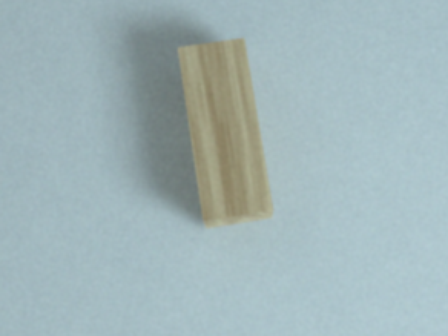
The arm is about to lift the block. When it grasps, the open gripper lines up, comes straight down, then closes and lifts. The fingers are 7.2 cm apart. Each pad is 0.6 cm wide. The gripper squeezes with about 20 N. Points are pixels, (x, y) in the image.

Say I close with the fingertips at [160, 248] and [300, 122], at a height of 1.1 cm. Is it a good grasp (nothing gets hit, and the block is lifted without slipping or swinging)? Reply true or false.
true
